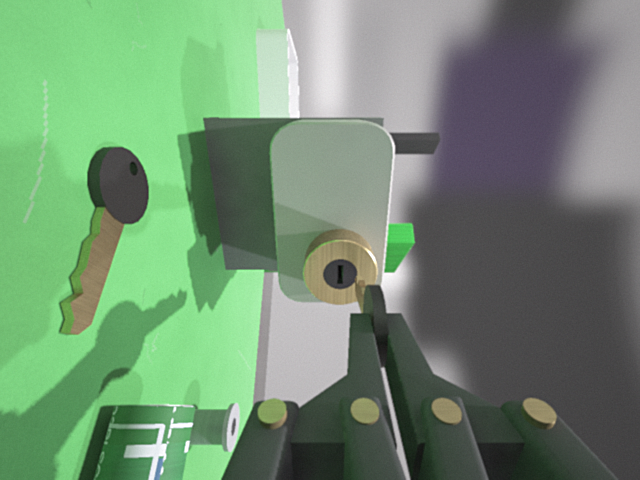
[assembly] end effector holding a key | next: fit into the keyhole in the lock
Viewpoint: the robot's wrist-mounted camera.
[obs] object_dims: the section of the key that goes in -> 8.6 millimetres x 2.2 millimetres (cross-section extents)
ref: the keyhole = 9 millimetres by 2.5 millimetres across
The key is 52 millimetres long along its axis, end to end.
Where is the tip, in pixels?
[357, 281]
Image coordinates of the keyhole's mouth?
[340, 274]
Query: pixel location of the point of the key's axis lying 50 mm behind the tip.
[379, 340]
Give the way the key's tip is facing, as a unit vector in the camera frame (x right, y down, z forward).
[0.00, -0.18, 0.98]
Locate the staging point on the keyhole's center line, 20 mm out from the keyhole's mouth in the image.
[342, 301]
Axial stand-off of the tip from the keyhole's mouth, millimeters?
7 mm
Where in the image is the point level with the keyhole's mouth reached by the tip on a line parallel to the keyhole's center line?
[356, 273]
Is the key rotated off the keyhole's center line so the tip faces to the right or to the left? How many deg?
left, 2°
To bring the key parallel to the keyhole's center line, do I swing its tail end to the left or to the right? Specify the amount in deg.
left, 2°
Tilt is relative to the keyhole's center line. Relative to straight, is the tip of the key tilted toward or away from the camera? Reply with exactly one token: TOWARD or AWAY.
AWAY
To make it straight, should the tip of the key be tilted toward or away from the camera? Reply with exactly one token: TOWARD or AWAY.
TOWARD
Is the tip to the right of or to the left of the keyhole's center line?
right
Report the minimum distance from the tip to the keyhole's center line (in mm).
7 mm
